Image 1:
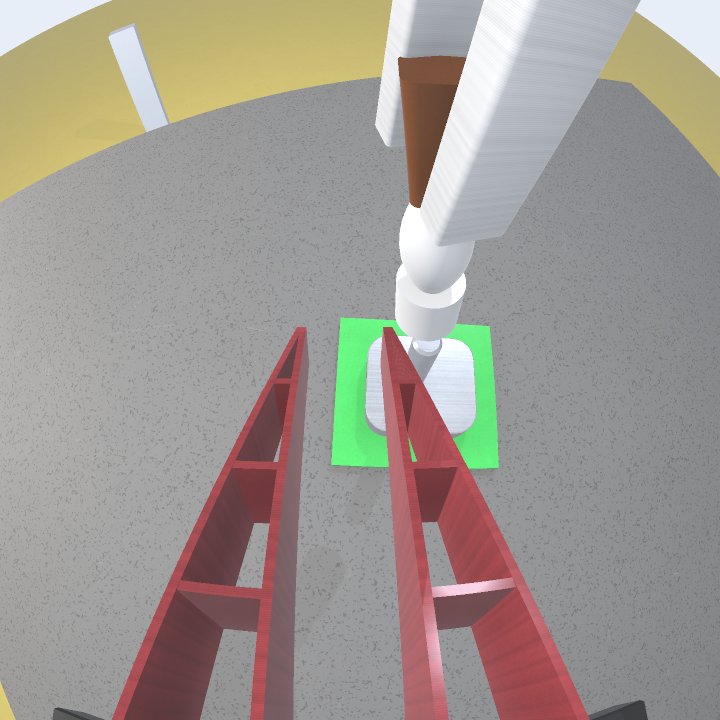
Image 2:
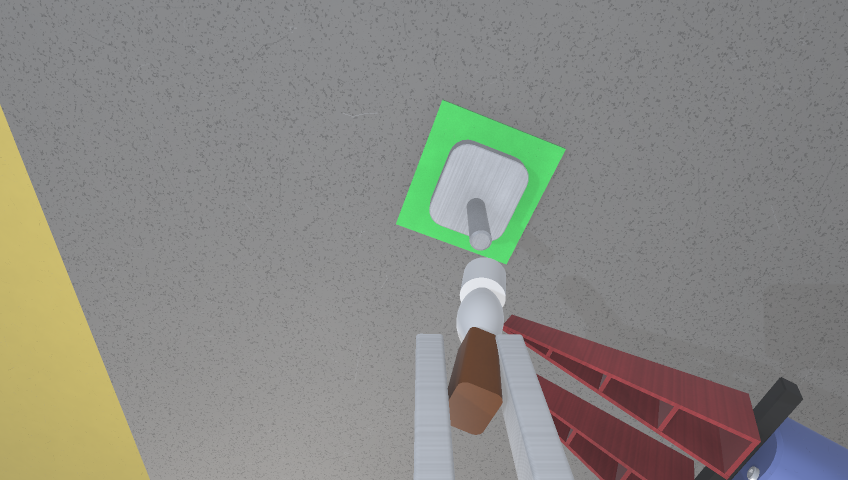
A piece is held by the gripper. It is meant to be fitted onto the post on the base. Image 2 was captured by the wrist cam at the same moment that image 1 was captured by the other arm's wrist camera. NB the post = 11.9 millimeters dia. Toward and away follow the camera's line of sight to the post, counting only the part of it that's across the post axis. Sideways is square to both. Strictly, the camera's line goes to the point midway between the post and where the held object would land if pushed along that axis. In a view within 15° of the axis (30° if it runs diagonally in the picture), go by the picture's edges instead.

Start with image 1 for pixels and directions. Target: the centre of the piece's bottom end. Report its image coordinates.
(426, 314)

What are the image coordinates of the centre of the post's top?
(428, 340)

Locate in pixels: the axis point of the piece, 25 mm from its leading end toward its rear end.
(433, 264)

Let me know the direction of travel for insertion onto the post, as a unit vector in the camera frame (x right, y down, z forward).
[-0.03, 0.37, 0.93]

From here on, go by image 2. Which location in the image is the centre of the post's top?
(480, 241)

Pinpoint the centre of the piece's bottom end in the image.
(484, 275)

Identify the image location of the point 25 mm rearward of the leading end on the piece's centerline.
(481, 305)

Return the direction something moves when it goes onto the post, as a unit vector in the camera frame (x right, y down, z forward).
[0.05, -0.41, 0.91]

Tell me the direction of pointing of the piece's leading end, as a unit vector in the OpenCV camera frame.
[0.17, -0.44, 0.88]

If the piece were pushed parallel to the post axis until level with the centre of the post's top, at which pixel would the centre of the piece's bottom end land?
(481, 251)

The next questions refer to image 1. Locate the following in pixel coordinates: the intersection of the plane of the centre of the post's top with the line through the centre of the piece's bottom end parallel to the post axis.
(414, 346)

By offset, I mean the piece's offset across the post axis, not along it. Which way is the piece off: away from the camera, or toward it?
toward

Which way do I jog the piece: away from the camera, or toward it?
away

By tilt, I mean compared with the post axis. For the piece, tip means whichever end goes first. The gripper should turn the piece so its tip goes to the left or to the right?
So the tip goes to the left.

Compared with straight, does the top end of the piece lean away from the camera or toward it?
away

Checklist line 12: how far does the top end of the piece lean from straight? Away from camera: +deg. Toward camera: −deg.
3°

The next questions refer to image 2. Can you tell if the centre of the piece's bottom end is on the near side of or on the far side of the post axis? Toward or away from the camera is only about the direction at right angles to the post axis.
far side

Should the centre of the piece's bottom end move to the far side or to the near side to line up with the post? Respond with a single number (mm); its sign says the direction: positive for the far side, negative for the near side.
-6.0

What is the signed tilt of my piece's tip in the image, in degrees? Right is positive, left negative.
7°

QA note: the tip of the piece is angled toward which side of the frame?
Right
